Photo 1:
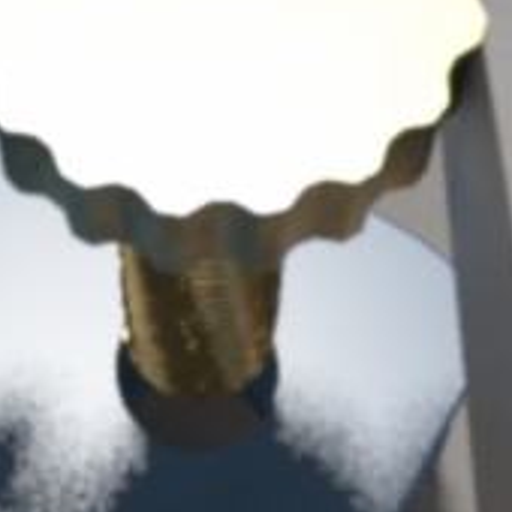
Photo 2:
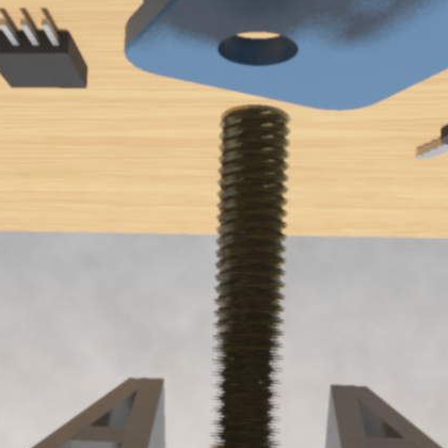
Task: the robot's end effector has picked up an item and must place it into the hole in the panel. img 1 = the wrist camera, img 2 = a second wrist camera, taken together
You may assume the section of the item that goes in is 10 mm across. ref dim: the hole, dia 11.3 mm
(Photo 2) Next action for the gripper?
It's lined up and straight, so slide it straight in.
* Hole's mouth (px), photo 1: (196, 367)
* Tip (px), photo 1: (199, 326)
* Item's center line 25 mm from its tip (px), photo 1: (203, 196)
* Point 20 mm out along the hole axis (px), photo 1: (199, 277)
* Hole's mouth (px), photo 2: (257, 50)
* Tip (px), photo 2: (255, 115)
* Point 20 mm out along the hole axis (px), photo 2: (253, 191)
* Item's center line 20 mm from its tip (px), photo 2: (250, 258)
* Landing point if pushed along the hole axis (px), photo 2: (257, 50)
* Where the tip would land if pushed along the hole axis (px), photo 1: (197, 366)

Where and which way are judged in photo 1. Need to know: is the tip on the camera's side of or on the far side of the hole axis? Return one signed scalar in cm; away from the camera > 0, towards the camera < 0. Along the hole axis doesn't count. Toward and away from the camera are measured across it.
0.0
